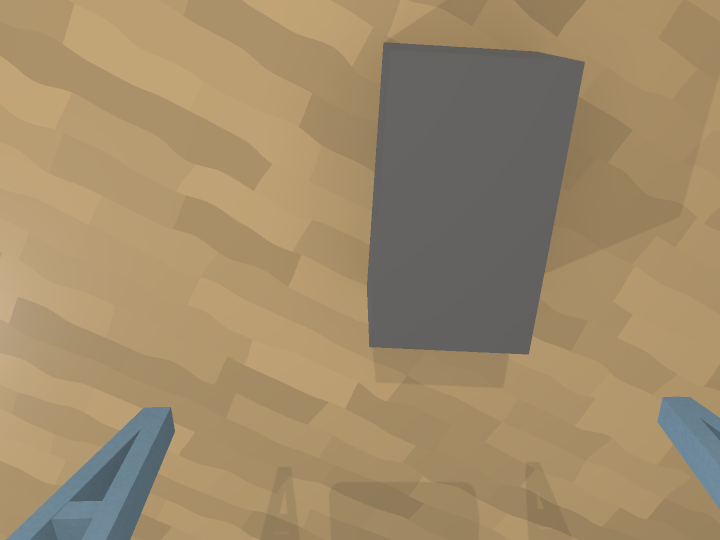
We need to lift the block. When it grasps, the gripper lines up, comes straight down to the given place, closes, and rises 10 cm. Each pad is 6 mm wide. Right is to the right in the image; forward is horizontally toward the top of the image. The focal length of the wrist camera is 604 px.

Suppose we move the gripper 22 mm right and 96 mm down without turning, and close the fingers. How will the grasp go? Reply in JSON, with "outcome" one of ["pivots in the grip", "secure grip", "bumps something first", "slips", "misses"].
{"outcome": "secure grip"}
